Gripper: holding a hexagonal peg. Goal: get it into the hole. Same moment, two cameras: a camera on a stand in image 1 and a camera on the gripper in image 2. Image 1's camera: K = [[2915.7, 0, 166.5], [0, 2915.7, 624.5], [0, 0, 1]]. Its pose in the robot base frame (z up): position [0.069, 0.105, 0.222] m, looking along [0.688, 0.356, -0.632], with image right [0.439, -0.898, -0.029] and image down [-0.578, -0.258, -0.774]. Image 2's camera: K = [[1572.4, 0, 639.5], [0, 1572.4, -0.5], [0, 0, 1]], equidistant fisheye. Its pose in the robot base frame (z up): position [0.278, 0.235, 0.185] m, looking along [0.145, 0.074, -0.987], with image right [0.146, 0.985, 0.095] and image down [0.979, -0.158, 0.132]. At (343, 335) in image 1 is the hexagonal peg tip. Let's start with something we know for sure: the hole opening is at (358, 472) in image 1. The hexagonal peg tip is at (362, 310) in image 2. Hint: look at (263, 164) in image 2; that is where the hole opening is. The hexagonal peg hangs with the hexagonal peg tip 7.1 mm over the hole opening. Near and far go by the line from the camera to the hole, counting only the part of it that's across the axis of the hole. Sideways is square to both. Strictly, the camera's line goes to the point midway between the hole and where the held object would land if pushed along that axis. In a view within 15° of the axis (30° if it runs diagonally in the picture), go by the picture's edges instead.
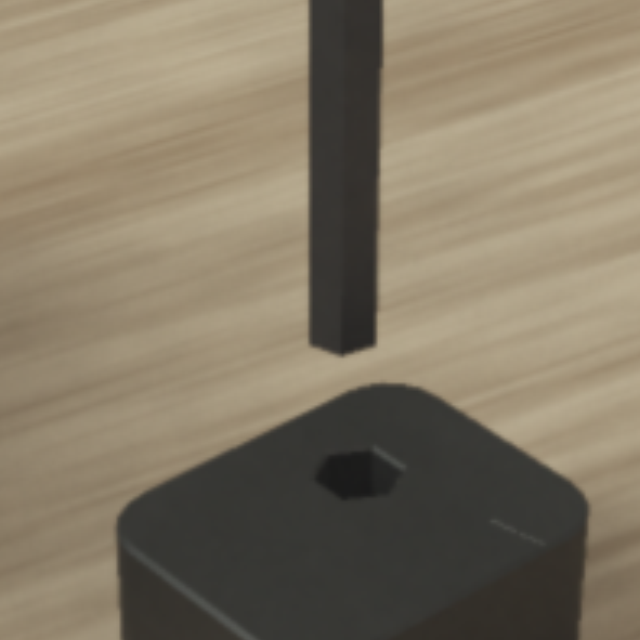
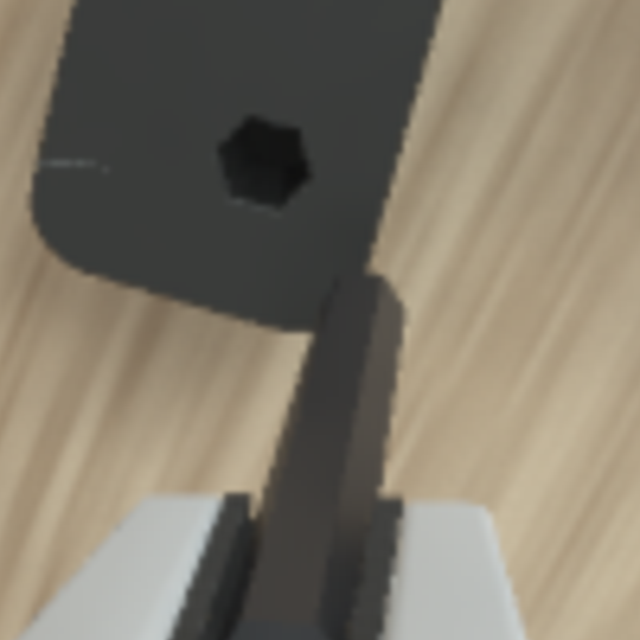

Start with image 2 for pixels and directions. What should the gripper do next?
Twist the hexagonal peg 16 deg clockwise, as seen from its rear end. Move the hexagonal peg 14.6 mm left and 8.2 mm to the near side. Then push it straight in.
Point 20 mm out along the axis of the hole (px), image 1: (360, 321)
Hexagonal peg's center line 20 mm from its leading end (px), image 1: (344, 183)
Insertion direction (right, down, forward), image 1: [0.03, 0.77, 0.63]
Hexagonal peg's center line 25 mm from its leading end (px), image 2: (341, 405)
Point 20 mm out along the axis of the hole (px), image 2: (232, 216)
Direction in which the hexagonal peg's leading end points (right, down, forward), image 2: [-0.10, -0.13, 0.99]
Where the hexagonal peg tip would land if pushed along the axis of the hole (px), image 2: (367, 288)
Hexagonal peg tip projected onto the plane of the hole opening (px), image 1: (342, 386)

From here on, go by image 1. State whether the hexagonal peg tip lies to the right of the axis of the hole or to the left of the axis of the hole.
Left

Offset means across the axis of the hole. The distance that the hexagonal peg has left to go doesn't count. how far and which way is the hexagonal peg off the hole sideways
1.9 mm left
